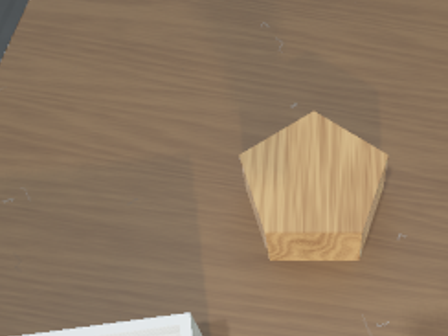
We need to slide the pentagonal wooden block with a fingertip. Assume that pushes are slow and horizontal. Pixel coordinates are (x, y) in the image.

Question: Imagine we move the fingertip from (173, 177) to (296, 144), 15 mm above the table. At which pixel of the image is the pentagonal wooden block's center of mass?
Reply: (314, 192)

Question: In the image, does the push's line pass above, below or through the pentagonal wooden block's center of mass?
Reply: Above it

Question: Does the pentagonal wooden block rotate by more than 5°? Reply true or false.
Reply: true
